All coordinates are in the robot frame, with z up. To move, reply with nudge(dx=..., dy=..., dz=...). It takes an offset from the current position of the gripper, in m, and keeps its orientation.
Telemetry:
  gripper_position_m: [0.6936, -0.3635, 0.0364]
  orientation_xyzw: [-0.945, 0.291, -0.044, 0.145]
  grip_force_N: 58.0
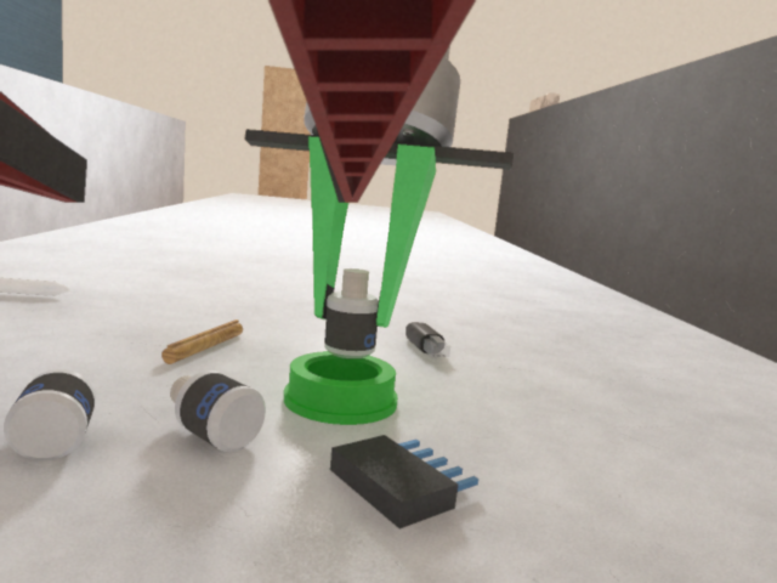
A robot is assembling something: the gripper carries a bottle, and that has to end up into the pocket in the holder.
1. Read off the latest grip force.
58.0 N

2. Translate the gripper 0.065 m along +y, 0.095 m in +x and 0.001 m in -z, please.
nudge(dx=0.0950, dy=0.0650, dz=-0.0010)
